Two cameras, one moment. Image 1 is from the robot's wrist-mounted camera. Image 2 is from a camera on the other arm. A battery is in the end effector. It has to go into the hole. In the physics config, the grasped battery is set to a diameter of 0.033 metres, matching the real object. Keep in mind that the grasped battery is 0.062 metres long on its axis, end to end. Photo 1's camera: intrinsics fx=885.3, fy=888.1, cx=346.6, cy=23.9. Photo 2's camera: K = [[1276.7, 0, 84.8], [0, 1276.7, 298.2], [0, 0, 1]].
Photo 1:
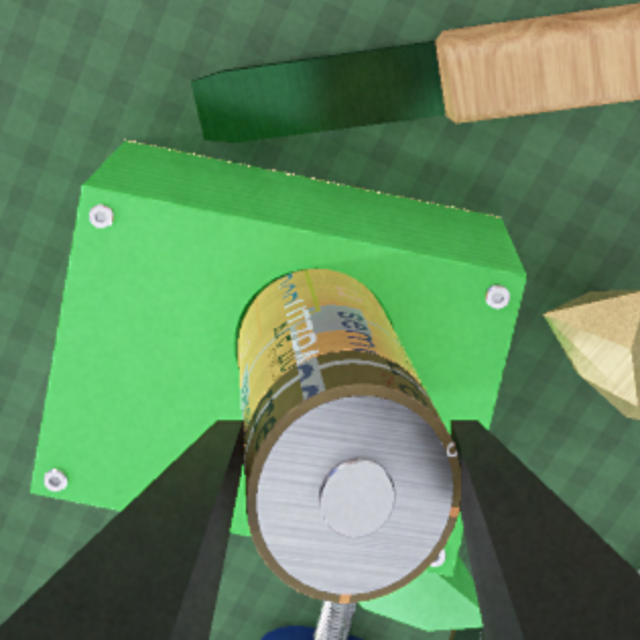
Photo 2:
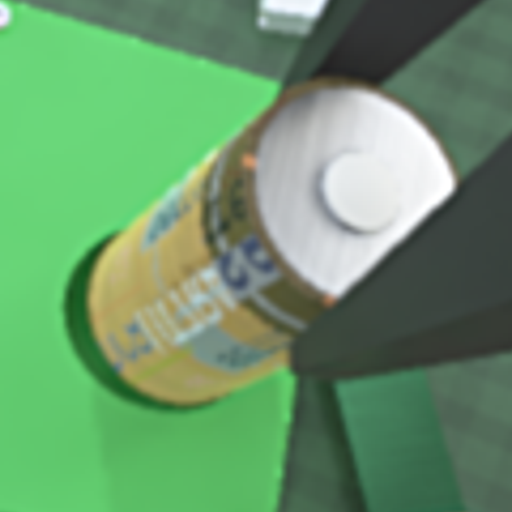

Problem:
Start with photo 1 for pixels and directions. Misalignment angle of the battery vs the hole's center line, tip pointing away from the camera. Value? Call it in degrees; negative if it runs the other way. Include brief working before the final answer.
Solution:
Tip at (314, 343)
50 mm back along its center line: (346, 458)
If it were straight, that would be at (298, 498)
The difference has a component of 40.3 px closer to the camera
At about 5.68 px/mm, that's 40.3 / 5.68 = 7.1 mm
Its tail end leans asin(7.1 / 50) = 8° that way, so its tip points farther from the camera
So: +8
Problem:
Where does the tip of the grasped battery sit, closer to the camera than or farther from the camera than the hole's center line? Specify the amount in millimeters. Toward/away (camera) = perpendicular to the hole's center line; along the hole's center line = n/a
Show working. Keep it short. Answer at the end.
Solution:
Photo 1: tip at (314, 343), hole at (315, 345)
Photo 2: tip at (179, 309), hole at (162, 315)
Let g be the gap along the axis, d the offset away from photo 1's camera, and s the offset to the right in photo 1
s ≈ -0.2 mm
In photo 1 it looks -0.4 mm out along the axis: 0.47 g + 0.88 d = -0.4
In photo 2 it looks 2.4 mm out along the axis: 0.47 g - 0.36 d - 0.81 s = 2.4
Solving: g = 3.1 mm, d = -2.1 mm
So: Closer, 2.1 mm
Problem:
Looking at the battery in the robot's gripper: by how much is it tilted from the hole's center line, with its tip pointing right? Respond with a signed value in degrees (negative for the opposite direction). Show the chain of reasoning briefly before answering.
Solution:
Tip at (314, 343)
50 mm back along its center line: (346, 458)
If it were straight, that would be at (298, 498)
The difference has a component of 43.2 px right
At about 6.18 px/mm, that's 43.2 / 6.18 = 7.0 mm
Its tail end leans asin(7.0 / 50) = 8° that way, so its tip points left
So: -8
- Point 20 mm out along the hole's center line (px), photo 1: (310, 396)
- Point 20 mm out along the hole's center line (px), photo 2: (193, 266)
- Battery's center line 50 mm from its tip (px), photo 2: (317, 220)
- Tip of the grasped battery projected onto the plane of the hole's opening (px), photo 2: (174, 317)
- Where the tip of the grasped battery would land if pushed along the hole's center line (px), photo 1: (315, 336)
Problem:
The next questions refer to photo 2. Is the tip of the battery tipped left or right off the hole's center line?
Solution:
Left
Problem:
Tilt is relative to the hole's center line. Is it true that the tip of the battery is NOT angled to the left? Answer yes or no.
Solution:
no
